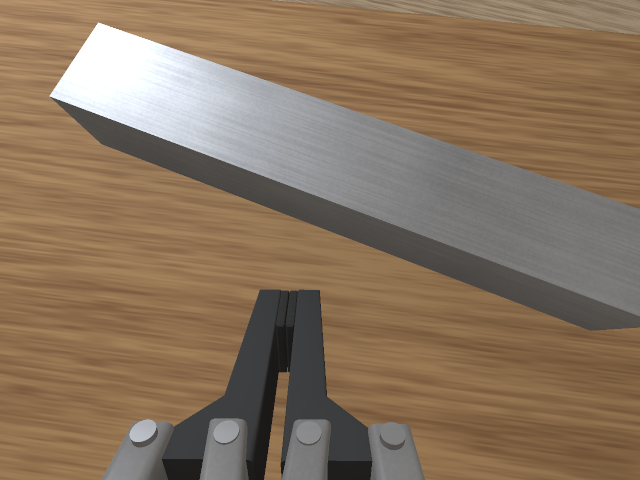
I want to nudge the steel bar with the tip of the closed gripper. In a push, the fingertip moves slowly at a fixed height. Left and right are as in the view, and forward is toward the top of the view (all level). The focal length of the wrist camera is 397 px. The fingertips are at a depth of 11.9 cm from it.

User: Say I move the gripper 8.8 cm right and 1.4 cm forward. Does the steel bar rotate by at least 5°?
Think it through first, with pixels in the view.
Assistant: The push goes from (290, 313) to (577, 267).
In the view, it goes mostly right.
The center of mass is at (346, 177).
The push's line passes below the center of mass.
Pushing right, below the center of mass, turns it counterclockwise.
Answer: Yes

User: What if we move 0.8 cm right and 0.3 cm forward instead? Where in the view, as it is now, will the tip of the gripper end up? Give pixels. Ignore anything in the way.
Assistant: (317, 304)

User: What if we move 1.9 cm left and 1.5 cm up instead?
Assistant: (216, 308)
